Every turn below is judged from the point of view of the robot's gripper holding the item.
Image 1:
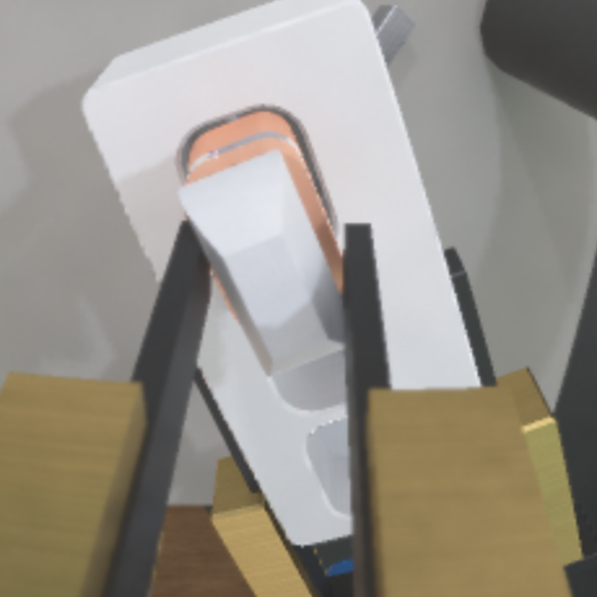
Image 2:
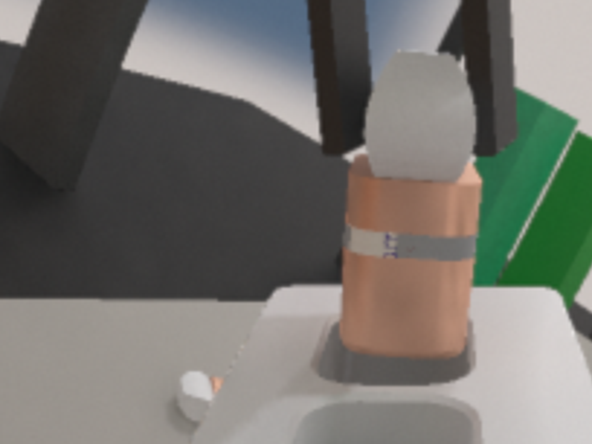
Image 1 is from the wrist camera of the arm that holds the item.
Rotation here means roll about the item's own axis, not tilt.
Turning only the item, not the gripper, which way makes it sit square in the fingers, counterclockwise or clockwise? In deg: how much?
22 deg clockwise
